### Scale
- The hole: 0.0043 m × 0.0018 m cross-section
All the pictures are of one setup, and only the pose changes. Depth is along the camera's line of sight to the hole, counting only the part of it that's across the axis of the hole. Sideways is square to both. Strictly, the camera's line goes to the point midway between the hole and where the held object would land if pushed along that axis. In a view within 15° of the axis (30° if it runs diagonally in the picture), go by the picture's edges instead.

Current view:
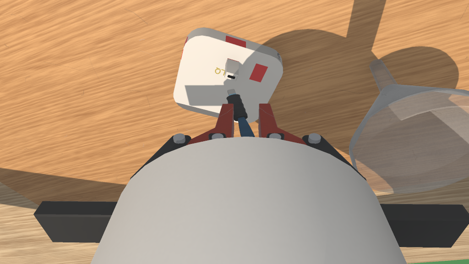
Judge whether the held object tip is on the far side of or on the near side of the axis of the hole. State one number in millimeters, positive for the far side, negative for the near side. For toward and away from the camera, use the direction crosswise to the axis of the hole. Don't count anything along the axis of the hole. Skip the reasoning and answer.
-0.1
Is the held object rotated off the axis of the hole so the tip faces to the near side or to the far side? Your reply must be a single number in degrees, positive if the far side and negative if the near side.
-4
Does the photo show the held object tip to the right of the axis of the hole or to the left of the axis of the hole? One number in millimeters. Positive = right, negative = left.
0.1
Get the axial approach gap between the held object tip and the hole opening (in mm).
11.7 mm

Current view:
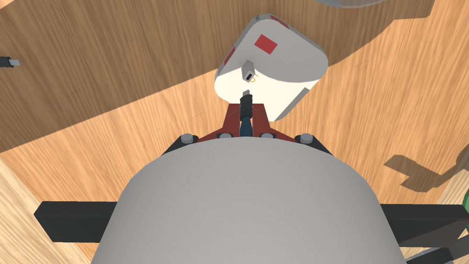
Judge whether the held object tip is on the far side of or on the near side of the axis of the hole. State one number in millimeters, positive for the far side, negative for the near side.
-2.2
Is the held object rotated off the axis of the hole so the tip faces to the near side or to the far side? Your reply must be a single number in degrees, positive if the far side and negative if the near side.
-6
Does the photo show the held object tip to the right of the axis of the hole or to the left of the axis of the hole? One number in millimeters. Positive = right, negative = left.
-2.8
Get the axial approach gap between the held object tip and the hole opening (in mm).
18.2 mm

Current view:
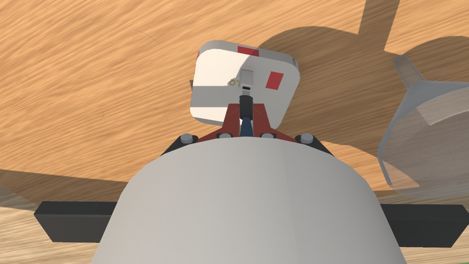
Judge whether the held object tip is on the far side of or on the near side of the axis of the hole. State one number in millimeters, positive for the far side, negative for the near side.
0.0
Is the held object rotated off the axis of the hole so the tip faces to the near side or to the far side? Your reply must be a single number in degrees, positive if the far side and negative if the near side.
0
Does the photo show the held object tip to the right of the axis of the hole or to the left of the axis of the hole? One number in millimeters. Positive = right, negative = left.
-0.1
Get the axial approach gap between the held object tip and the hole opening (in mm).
2.9 mm

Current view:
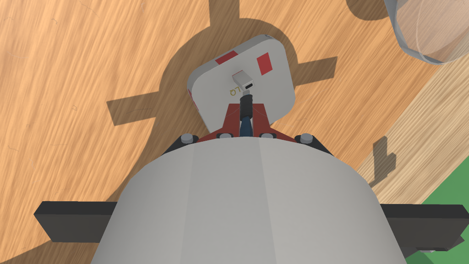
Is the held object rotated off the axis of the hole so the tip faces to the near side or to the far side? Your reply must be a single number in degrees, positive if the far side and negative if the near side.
9
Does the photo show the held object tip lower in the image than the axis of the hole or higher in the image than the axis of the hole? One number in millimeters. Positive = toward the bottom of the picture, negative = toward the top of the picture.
3.0
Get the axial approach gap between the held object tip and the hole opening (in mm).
1.0 mm

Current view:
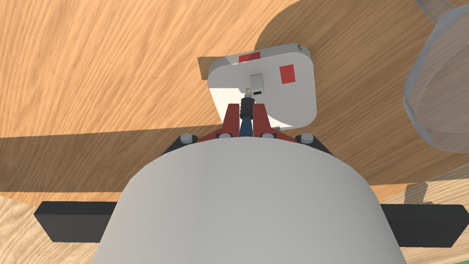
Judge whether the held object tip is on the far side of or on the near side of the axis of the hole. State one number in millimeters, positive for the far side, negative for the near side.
0.9
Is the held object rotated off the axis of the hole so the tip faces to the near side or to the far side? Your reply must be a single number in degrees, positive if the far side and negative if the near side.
7
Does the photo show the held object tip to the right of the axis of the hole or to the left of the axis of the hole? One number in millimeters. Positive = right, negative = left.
-4.9
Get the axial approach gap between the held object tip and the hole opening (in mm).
0.3 mm

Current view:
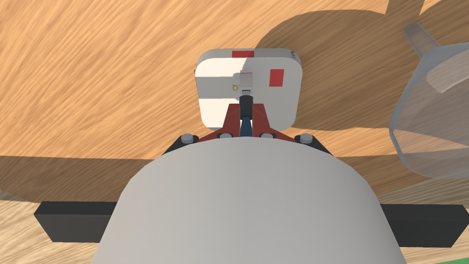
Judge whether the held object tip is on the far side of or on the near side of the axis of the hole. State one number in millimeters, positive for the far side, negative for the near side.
0.0
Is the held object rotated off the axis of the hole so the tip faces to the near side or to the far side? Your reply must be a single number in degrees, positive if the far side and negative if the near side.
0
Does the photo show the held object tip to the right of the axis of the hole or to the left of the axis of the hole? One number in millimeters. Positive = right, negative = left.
0.0
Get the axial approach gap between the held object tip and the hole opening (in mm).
0.1 mm

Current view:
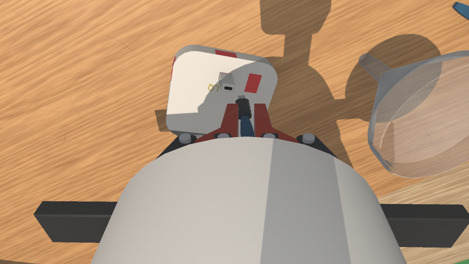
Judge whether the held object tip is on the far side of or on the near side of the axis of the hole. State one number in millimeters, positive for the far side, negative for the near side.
6.9
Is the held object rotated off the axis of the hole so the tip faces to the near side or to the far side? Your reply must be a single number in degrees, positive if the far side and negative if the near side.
2
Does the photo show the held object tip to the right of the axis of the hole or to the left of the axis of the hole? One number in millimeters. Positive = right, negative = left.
5.4
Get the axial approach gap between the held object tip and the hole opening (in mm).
0.3 mm

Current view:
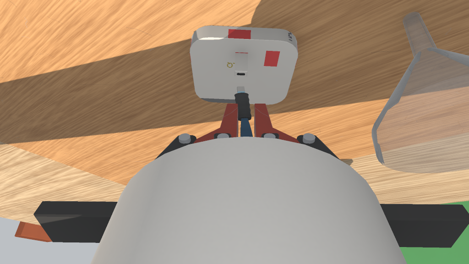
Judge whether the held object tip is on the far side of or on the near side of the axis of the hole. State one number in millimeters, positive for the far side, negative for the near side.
0.2
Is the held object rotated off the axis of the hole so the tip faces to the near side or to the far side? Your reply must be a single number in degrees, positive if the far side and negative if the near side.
2
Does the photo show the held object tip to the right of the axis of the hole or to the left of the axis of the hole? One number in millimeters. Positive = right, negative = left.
0.0
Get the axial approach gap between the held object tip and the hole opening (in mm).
8.6 mm
